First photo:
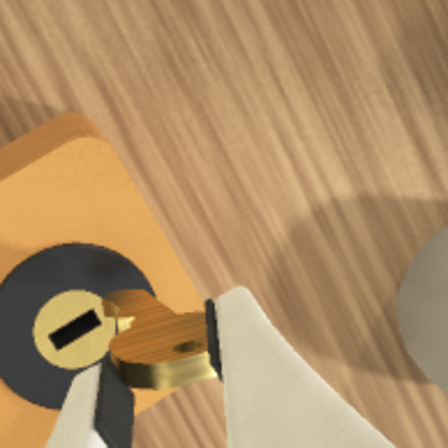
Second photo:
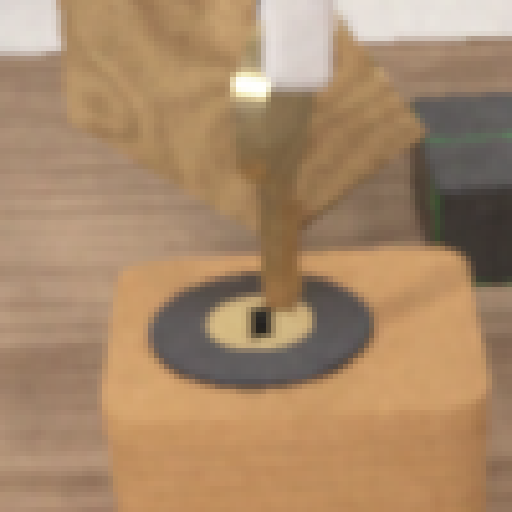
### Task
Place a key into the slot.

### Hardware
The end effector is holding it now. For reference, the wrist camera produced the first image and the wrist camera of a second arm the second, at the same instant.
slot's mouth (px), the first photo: (74, 329)
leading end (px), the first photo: (115, 299)
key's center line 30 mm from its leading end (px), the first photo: (176, 348)
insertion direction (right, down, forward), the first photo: [-0.19, -0.15, 0.97]
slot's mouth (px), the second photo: (260, 322)
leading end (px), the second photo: (286, 307)
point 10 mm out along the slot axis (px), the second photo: (255, 254)
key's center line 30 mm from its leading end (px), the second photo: (275, 99)
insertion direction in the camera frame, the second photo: [0.04, 0.75, 0.66]
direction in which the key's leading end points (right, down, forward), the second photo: [0.03, 0.63, 0.78]
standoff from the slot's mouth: 7.0 mm
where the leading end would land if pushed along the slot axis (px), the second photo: (288, 355)
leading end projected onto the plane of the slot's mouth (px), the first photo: (109, 285)

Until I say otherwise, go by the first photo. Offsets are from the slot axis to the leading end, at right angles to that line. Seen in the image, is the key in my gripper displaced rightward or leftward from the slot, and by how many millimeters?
Rightward, 8.3 mm

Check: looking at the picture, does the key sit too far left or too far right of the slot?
Too far right

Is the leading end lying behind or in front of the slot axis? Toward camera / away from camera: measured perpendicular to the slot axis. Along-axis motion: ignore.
in front

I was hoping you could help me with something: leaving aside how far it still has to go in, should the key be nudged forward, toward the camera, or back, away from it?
back

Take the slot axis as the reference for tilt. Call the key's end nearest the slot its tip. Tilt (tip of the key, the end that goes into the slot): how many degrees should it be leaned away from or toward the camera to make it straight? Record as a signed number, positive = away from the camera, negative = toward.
-2°

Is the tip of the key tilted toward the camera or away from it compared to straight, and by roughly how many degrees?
Away from the camera, 2°

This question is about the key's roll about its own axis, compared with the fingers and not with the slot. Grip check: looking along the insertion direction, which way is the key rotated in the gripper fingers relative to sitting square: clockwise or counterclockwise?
Clockwise

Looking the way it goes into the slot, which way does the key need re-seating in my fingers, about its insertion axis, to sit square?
Counterclockwise

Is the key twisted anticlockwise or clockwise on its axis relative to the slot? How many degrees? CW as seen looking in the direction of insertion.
clockwise, 20°
